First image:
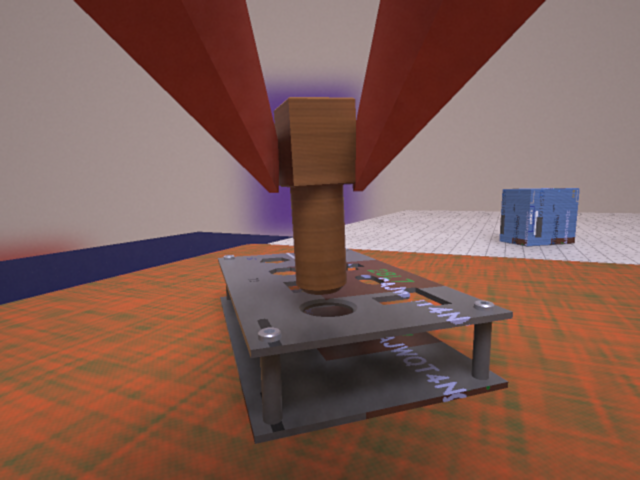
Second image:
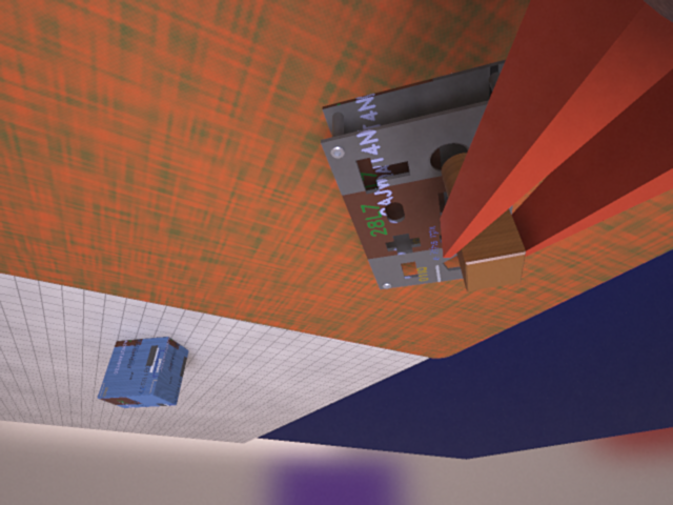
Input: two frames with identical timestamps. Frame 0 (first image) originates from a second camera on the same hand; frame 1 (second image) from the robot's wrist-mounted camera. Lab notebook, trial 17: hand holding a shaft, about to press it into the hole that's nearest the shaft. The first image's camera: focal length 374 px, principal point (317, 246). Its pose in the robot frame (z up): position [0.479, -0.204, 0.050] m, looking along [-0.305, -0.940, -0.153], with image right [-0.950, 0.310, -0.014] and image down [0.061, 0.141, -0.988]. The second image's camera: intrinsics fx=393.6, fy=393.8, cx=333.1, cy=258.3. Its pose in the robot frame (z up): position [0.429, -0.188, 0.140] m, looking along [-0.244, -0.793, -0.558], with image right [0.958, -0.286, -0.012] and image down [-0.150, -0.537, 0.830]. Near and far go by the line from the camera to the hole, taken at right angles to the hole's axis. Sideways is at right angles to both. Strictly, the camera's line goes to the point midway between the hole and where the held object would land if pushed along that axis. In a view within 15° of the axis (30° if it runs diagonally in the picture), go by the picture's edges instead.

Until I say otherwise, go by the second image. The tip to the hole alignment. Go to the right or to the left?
left
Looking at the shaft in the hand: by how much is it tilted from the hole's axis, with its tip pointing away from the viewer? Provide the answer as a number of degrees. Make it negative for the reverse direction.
1
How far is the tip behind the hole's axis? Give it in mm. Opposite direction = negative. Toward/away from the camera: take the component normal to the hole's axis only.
-2.5
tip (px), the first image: (321, 288)
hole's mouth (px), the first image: (328, 307)
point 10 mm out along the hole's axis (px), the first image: (327, 275)
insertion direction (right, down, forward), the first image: [0.01, 0.99, 0.15]
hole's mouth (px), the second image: (449, 160)
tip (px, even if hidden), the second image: (459, 164)
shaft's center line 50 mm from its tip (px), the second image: (492, 268)
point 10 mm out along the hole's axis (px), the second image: (453, 177)
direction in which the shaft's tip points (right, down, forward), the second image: [-0.03, -0.81, 0.59]
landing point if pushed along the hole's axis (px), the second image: (456, 153)
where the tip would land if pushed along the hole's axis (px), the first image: (322, 311)
